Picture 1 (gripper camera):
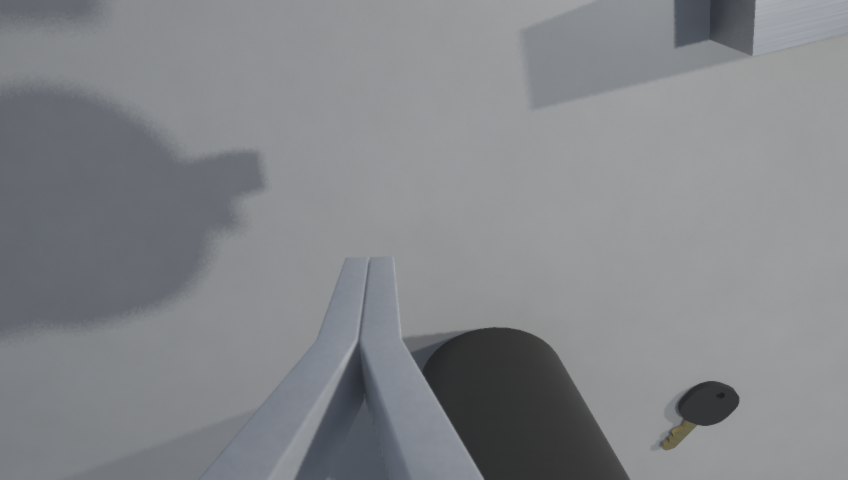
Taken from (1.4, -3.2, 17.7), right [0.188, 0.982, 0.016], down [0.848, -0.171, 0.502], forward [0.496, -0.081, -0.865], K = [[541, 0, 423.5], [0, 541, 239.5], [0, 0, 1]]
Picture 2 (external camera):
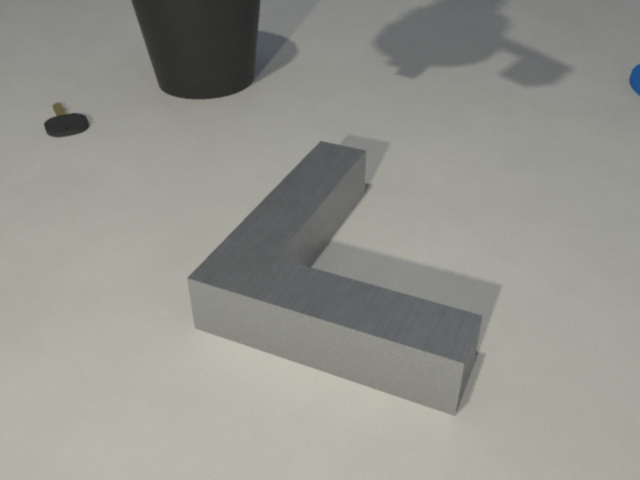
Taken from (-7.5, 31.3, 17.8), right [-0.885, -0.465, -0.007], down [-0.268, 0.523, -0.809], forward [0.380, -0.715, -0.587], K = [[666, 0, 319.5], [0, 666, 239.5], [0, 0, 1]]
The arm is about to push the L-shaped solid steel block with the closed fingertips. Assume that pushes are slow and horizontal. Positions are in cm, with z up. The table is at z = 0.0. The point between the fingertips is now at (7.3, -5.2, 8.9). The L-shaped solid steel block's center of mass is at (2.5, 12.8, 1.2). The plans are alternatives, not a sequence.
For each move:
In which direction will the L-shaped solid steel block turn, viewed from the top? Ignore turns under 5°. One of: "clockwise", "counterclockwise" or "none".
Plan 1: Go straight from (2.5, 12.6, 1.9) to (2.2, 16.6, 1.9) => none
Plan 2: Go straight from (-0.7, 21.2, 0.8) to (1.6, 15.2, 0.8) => none
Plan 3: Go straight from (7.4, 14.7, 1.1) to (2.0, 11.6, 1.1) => clockwise
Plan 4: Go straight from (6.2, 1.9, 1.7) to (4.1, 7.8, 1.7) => none
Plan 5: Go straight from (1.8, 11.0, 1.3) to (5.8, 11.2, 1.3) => counterclockwise
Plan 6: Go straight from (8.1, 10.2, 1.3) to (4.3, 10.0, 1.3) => clockwise
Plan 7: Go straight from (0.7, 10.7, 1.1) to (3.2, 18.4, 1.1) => clockwise
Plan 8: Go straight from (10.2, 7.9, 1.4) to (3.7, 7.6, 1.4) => clockwise
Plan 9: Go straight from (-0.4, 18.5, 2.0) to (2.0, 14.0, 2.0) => none
